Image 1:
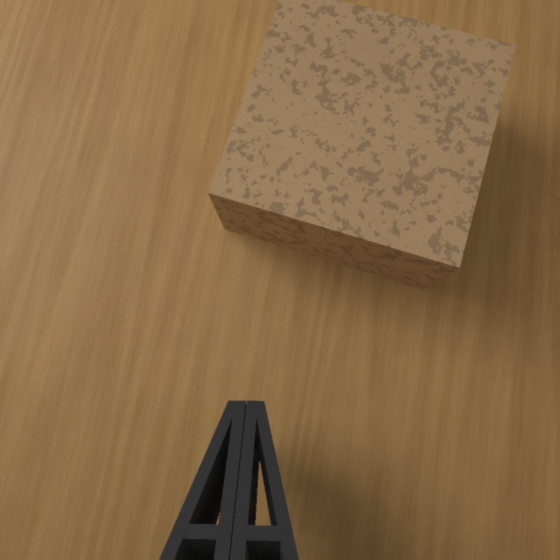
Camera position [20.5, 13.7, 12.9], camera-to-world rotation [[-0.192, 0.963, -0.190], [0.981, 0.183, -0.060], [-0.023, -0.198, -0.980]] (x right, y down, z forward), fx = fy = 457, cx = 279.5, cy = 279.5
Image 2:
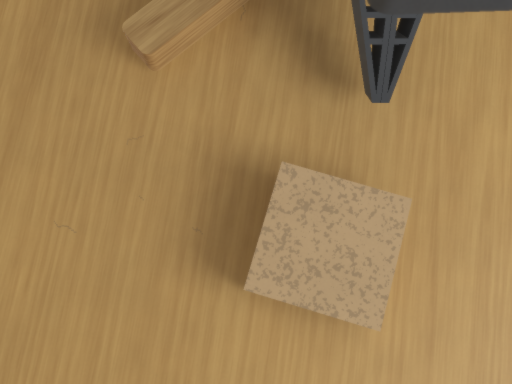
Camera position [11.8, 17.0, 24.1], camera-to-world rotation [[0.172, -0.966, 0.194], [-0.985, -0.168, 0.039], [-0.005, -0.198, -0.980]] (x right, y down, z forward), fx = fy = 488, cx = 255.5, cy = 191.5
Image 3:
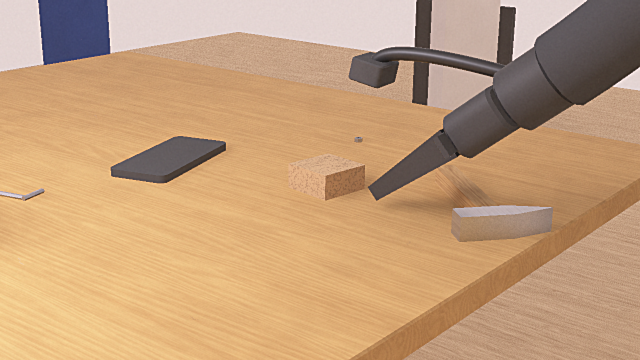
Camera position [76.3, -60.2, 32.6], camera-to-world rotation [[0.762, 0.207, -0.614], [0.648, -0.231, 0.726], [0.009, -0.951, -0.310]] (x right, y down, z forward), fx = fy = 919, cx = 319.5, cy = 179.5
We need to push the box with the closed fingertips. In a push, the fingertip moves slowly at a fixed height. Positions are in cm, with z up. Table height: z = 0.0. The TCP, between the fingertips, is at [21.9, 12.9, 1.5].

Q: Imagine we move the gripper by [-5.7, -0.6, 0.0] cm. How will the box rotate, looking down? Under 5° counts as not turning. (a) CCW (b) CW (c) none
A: b

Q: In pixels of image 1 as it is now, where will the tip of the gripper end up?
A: [271, 197]

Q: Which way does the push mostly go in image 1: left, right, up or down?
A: up

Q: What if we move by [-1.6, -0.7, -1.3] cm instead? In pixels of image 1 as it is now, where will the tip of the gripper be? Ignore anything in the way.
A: [238, 351]

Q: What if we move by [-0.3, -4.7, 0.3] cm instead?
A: [58, 370]

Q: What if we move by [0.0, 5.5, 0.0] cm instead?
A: [480, 470]

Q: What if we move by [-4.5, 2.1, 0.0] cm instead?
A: [367, 256]

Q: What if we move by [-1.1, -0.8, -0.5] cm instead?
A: [227, 367]
